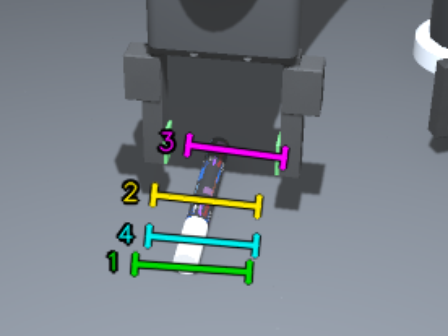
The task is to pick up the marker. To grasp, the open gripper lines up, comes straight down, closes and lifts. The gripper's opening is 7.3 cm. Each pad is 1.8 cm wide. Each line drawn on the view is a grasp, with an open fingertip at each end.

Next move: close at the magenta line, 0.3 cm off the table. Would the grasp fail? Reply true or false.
false
